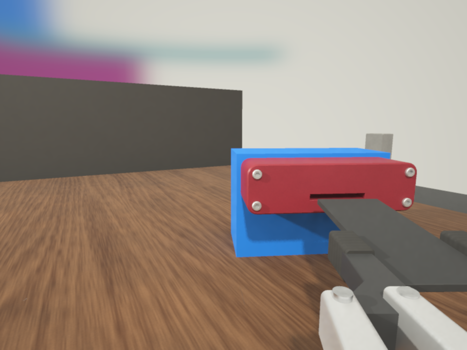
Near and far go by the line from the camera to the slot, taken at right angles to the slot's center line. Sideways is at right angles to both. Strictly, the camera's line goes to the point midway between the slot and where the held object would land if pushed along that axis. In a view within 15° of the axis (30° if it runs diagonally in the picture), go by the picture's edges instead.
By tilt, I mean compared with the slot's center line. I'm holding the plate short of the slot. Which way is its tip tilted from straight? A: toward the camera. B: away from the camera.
B

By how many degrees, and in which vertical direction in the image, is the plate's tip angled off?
6° up

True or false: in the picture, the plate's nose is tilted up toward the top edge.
True
